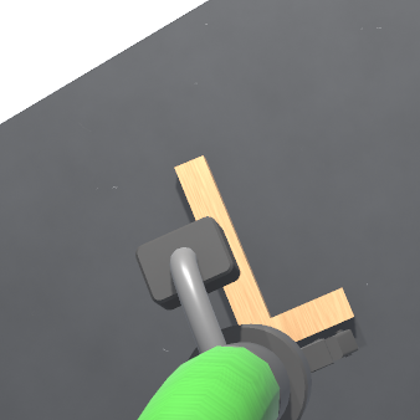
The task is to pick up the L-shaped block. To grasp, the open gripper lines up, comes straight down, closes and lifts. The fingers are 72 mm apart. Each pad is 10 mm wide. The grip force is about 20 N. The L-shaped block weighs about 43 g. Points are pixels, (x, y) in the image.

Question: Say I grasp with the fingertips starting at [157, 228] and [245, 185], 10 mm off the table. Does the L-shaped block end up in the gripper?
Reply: Yes.
